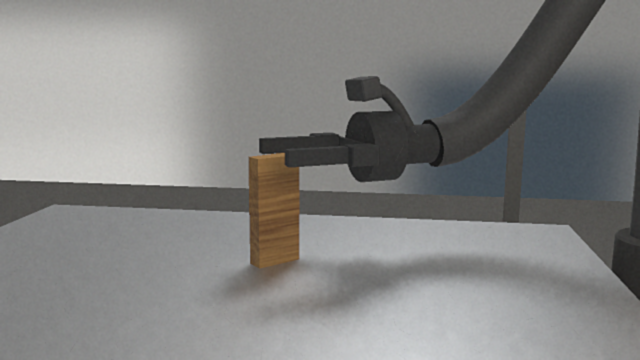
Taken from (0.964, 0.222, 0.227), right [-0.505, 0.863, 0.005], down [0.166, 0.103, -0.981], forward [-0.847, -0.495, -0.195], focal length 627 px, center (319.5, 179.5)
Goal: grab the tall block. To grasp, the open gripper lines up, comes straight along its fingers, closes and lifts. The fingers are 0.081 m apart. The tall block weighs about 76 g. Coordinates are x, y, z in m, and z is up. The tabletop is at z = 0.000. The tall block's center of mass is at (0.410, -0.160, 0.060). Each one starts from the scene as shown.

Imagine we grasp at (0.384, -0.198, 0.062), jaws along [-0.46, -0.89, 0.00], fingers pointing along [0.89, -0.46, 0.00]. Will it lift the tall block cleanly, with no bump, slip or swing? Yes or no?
No

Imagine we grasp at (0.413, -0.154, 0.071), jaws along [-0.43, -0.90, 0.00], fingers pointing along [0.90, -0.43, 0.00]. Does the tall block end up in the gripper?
Yes.

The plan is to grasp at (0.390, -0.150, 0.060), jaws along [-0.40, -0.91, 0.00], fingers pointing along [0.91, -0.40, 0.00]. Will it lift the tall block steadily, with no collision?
Yes.

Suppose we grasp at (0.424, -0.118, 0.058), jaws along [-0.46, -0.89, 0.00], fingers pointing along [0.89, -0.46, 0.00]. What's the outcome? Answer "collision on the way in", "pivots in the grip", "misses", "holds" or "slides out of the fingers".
collision on the way in

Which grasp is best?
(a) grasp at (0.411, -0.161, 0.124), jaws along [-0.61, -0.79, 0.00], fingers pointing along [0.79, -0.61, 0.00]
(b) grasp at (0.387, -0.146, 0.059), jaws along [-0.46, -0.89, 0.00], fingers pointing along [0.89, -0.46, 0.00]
(a)

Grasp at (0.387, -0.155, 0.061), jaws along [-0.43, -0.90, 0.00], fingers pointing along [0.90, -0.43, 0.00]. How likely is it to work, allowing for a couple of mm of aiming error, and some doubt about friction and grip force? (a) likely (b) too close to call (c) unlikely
b
